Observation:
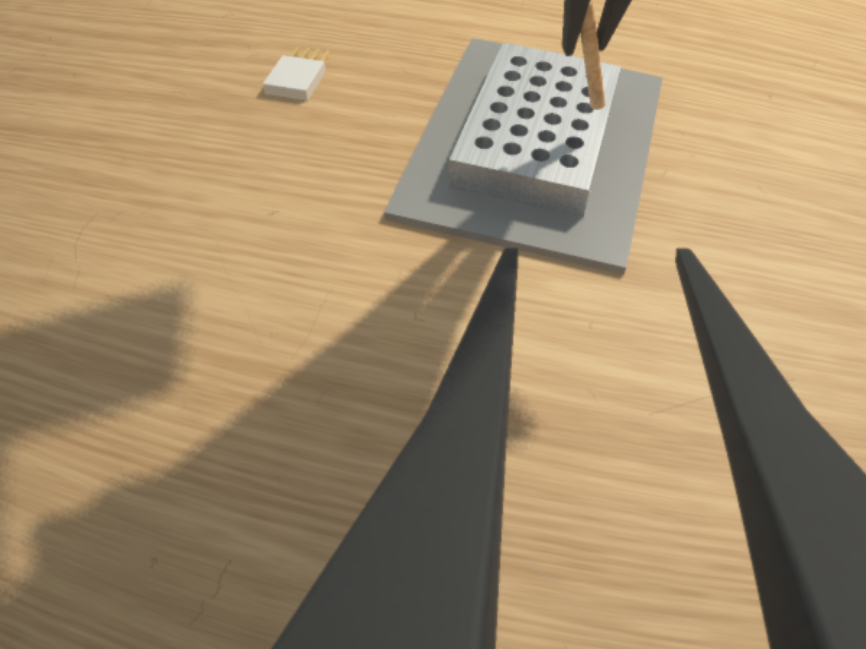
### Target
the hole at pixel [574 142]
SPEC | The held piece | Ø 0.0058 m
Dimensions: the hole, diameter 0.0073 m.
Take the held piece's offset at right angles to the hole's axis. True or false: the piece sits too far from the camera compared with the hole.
True
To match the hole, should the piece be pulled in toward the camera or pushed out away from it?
Pulled in
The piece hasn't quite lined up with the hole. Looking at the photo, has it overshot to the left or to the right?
It has overshot to the right.
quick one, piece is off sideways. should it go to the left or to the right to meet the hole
to the left
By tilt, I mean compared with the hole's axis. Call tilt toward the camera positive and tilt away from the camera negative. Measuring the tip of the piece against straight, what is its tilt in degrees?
-6.6°
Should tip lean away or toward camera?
toward
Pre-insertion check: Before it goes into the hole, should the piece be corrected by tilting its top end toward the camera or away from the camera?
Its top end should be tilted 6.6° away from the camera.
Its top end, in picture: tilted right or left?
left
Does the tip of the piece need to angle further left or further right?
Further left
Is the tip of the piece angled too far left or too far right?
Too far right
